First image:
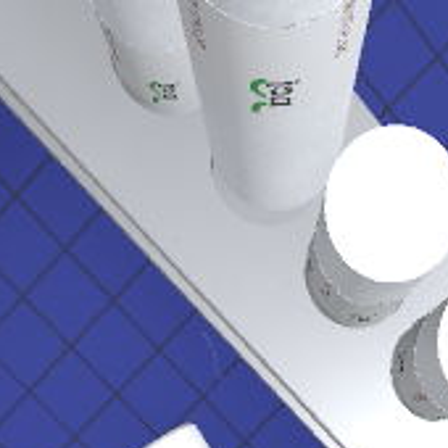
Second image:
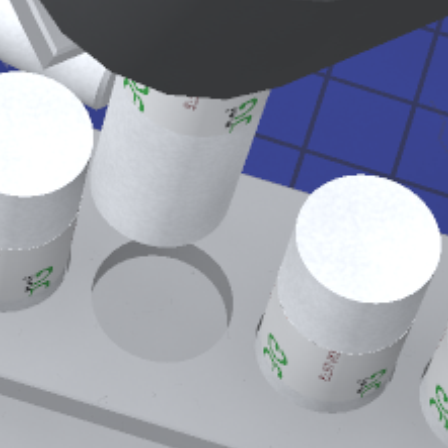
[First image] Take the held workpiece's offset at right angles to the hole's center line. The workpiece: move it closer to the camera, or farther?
Farther
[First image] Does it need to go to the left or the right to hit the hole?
left
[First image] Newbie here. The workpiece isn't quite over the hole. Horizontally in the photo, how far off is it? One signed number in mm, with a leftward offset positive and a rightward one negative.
-1 mm
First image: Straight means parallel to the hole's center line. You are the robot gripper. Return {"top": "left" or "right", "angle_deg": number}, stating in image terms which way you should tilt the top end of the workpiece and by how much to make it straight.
{"top": "right", "angle_deg": 2}
